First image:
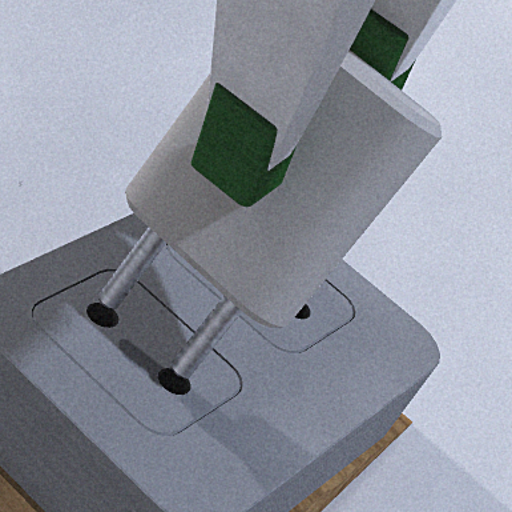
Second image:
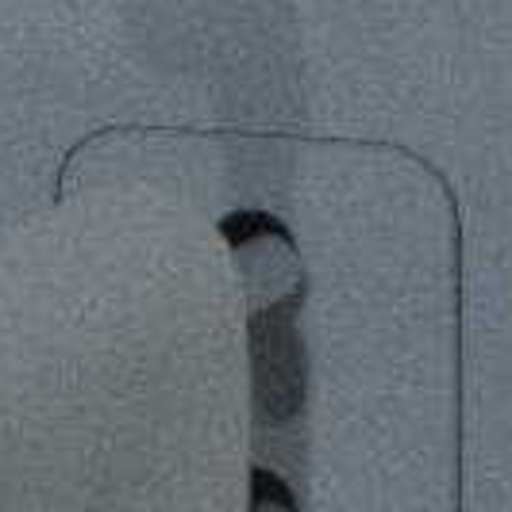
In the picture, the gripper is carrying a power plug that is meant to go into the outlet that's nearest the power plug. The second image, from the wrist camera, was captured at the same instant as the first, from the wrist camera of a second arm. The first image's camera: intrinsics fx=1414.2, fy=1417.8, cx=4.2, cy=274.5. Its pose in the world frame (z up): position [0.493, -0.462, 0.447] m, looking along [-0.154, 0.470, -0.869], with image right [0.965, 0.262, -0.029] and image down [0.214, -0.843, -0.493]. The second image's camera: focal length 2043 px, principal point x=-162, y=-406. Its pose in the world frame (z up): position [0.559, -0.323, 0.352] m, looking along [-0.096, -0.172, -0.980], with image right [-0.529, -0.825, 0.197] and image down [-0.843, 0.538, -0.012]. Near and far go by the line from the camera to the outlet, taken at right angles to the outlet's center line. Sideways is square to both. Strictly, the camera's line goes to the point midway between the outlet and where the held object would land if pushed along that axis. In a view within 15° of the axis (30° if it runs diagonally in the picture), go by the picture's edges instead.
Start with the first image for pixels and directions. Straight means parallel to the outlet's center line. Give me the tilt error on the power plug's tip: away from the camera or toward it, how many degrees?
Toward the camera, 19°
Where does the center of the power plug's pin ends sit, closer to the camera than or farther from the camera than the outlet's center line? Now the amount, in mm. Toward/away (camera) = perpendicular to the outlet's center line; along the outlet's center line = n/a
closer, 1.9 mm
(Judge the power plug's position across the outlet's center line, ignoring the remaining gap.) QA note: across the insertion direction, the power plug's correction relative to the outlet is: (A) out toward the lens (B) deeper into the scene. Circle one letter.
B
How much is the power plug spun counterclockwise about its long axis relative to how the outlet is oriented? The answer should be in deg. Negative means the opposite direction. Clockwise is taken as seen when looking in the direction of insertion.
1
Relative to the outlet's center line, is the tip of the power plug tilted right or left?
left
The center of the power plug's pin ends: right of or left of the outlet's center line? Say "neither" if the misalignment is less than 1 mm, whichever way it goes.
neither
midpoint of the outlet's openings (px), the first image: x=138, y=347
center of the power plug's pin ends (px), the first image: x=141, y=337
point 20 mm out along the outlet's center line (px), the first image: x=179, y=271
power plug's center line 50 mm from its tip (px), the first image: x=309, y=120
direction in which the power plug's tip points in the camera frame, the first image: [-0.54, 0.76, 0.37]
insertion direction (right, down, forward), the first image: [-0.31, 0.71, 0.64]
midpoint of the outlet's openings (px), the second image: x=253, y=380
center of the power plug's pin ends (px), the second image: x=275, y=398
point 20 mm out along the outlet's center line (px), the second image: x=231, y=492
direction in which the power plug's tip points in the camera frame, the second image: [0.59, 0.03, 0.81]
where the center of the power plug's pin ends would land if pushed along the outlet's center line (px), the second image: x=279, y=377
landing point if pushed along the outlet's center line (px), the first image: x=133, y=352
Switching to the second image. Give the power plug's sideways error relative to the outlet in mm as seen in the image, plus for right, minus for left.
+1.8 mm
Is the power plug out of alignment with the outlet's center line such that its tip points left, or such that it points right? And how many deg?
right, 21 degrees
